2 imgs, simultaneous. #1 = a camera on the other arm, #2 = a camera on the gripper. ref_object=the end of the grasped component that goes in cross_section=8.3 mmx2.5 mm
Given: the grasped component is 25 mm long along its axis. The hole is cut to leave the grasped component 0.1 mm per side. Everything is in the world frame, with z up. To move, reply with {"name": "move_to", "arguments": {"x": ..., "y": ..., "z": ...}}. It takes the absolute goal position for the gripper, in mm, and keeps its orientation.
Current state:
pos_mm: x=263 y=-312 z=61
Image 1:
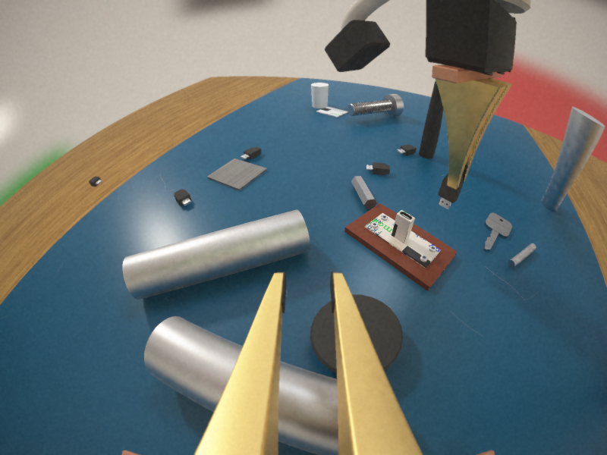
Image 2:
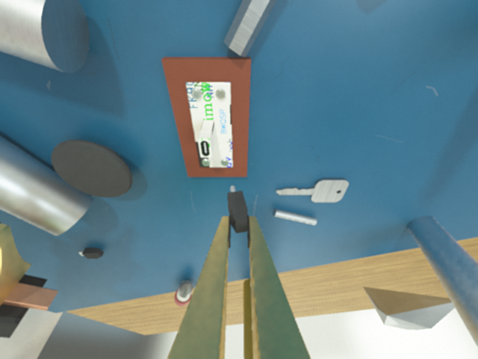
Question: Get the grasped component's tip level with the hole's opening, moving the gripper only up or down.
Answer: {"name": "move_to", "arguments": {"x": 263, "y": -312, "z": 48}}
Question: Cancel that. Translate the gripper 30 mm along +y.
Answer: {"name": "move_to", "arguments": {"x": 263, "y": -282, "z": 61}}
